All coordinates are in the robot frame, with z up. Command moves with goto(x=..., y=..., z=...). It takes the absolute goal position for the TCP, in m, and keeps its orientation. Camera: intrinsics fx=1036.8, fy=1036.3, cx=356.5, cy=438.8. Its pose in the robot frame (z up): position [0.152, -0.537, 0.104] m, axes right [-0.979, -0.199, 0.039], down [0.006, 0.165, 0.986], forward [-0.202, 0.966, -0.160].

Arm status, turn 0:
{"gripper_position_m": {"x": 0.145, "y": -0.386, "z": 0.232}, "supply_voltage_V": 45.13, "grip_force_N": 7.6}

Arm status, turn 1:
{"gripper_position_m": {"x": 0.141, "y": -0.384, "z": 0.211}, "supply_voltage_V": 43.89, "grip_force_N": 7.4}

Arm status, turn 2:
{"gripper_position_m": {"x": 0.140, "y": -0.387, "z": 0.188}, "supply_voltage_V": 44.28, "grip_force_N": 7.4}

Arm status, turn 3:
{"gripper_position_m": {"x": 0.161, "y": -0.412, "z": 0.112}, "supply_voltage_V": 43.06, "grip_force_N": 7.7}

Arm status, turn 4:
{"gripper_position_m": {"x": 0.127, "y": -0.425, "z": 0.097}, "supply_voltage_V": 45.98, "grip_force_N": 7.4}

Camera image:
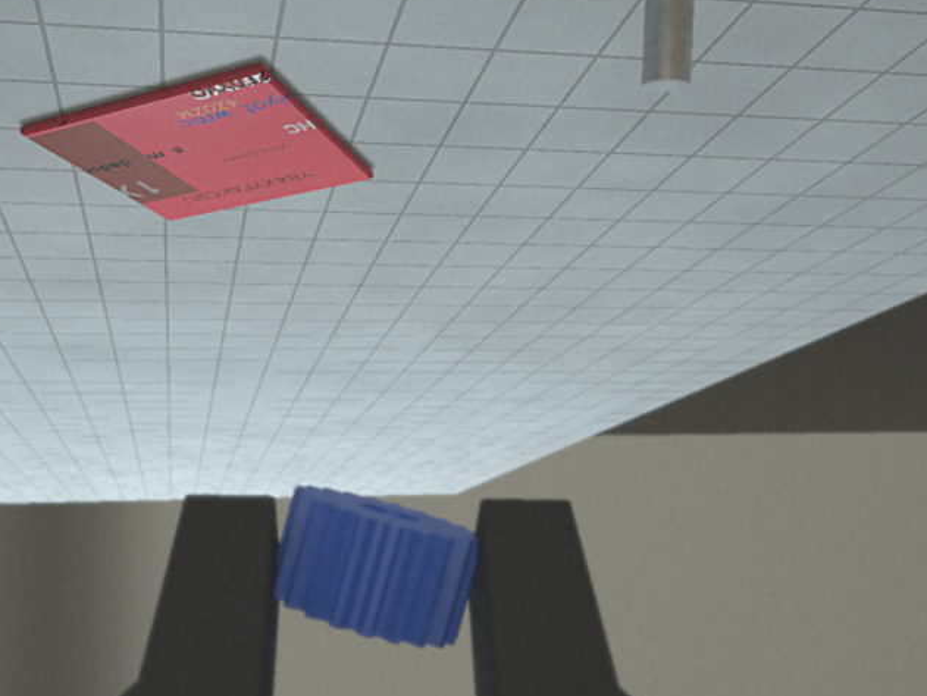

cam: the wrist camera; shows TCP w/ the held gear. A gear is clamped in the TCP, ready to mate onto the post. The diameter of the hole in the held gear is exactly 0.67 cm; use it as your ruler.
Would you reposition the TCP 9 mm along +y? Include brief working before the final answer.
Now at {"x": 0.127, "y": -0.425, "z": 0.097}
Move by {"x": 0.000, "y": 0.009, "z": 0.000}
x: 0.127 + 0.000 = 0.127
y: -0.425 + 0.009 = -0.416
z: 0.097 + 0.000 = 0.097
=> goto(x=0.127, y=-0.416, z=0.097)

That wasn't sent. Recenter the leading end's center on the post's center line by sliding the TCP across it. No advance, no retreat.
goto(x=0.099, y=-0.431, z=0.099)

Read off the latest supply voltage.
45.98 V
